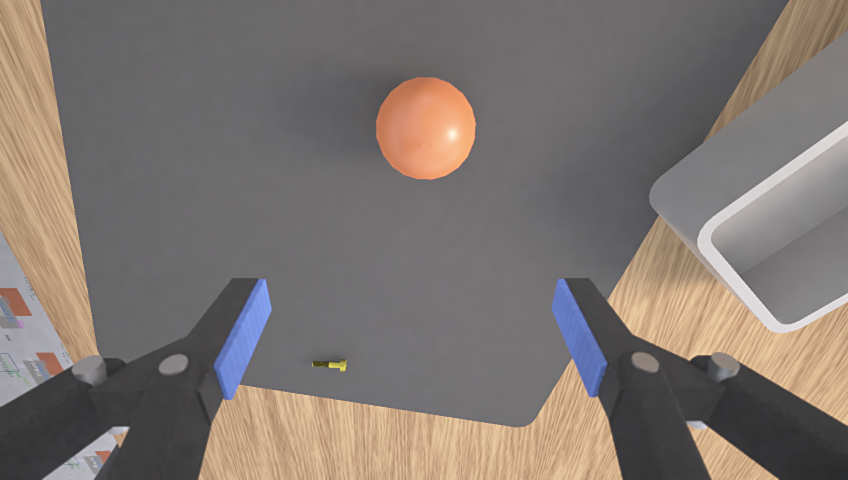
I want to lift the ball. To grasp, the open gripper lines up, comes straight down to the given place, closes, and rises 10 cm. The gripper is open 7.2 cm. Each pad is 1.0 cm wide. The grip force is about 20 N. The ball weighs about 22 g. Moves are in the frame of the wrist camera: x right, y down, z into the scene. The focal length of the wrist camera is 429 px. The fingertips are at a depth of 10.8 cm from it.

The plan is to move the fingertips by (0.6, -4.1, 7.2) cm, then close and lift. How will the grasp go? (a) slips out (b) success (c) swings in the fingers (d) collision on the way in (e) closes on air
a

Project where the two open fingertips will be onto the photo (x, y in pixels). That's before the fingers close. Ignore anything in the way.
(345, 173) and (516, 174)

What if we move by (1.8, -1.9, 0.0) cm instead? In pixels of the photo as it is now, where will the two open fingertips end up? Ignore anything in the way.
(338, 218) and (622, 219)

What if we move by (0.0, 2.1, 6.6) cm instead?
(327, 324) and (505, 324)

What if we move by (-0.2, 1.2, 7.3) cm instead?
(326, 301) and (496, 301)

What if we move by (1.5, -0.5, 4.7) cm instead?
(357, 263) and (556, 263)

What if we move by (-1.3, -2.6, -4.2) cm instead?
(85, 160) and (550, 163)

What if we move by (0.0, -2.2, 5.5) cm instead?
(321, 217) and (510, 217)

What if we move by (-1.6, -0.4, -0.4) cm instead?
(196, 280) and (493, 280)

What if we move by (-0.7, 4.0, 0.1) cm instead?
(244, 452) and (527, 449)
